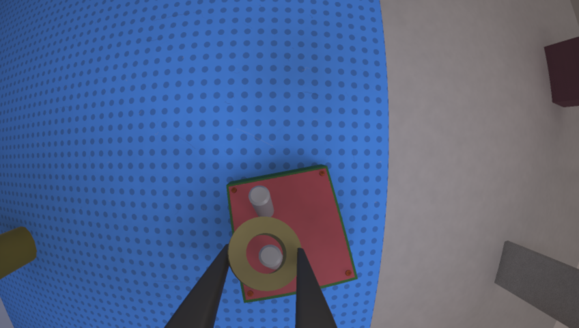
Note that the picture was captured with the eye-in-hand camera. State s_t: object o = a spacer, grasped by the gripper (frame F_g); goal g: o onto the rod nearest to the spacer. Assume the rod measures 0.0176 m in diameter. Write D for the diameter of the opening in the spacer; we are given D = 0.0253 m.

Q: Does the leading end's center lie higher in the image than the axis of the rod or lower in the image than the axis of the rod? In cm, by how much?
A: lower, 0.21 cm

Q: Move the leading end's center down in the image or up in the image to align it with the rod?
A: up

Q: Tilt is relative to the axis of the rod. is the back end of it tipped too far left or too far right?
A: right

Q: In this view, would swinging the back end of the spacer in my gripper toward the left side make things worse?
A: No

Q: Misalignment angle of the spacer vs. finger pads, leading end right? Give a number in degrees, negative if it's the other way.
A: -20.2
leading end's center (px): [263, 254]
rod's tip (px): [269, 255]
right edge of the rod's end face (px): [278, 255]
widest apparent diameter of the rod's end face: 18 px
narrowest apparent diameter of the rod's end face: 17 px
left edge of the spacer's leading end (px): [227, 251]
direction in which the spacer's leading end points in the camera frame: [-0.34, 0.42, 0.84]
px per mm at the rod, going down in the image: 1.3

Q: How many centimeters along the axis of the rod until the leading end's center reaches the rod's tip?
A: Unclear from nearly end-on: about 2.30 to 4.30 cm. A side view would settle it.
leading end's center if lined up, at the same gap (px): [265, 251]
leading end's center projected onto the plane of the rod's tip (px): [268, 258]
